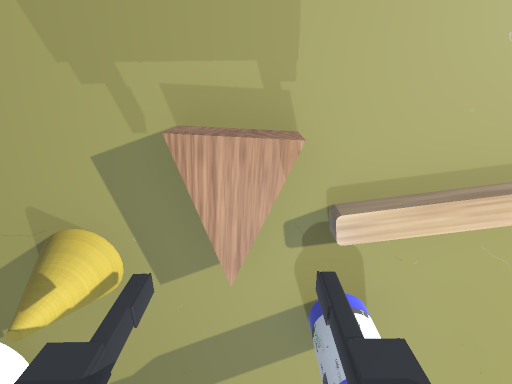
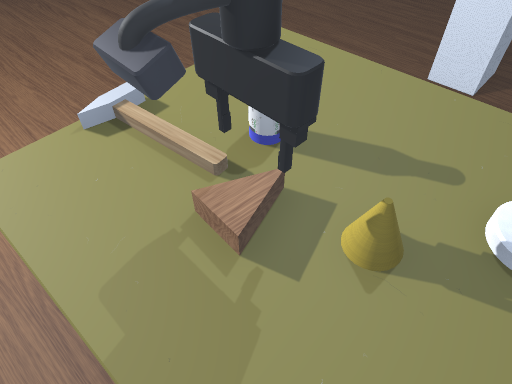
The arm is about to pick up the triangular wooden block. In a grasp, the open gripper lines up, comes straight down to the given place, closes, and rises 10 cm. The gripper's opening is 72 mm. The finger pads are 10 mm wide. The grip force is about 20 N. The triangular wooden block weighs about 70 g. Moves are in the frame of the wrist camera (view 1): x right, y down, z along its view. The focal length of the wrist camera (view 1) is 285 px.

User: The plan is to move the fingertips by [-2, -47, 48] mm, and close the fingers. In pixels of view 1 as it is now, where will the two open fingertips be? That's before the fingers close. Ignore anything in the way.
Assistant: [178, 179] and [296, 178]

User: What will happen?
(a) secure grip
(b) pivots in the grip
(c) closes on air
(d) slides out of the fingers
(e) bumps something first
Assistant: a
